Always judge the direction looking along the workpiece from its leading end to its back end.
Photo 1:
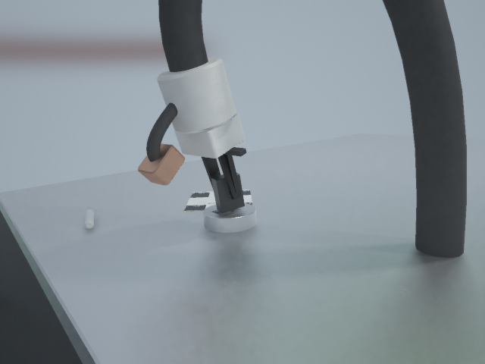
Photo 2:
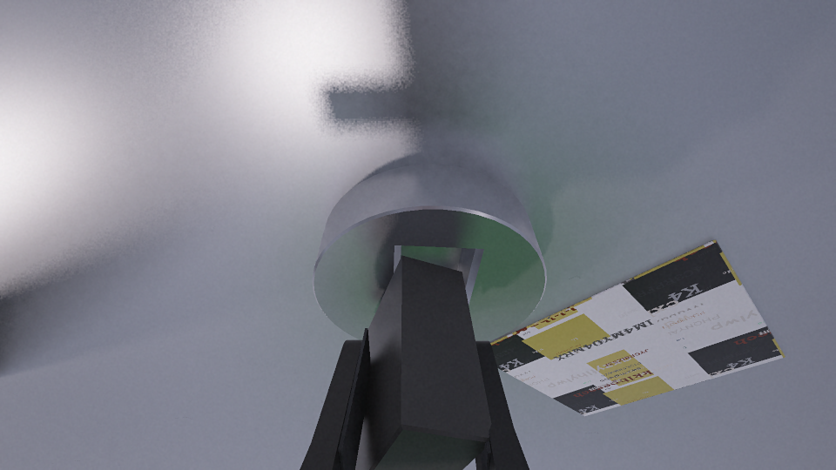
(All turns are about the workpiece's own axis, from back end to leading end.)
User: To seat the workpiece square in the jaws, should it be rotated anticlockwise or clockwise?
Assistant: clockwise
